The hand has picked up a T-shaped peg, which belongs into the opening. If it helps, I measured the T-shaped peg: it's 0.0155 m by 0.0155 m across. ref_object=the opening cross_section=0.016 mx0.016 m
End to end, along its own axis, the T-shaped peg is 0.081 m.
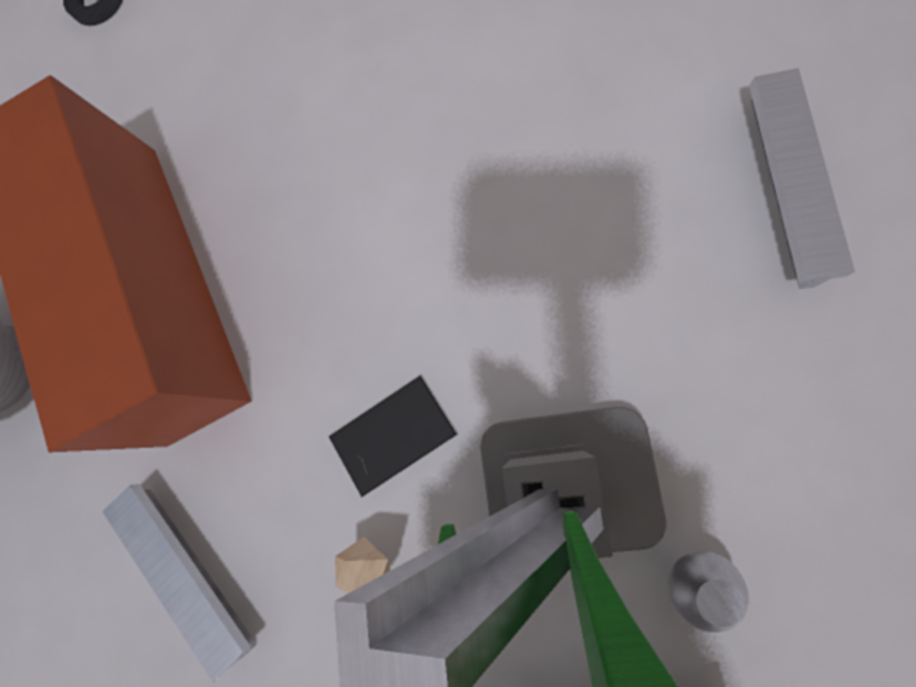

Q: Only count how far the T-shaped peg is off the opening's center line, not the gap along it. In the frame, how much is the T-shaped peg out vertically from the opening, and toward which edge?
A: 1.0 mm, toward the bottom edge

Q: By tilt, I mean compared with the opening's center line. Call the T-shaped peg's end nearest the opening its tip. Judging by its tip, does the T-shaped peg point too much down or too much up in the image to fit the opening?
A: up

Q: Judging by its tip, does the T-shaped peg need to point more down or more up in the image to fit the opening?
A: down

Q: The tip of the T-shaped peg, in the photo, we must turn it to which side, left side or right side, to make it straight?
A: left

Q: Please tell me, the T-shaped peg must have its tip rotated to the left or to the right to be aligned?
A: To the left.

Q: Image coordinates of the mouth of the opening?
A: (555, 511)

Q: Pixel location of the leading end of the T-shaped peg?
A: (571, 518)

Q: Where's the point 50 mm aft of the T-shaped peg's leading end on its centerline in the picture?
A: (495, 584)

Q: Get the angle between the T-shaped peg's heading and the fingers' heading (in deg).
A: 55°

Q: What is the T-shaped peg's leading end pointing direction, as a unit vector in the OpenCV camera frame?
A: [0.47, 0.09, 0.88]

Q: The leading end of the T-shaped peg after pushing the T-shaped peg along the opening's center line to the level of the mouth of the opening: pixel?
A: (570, 515)
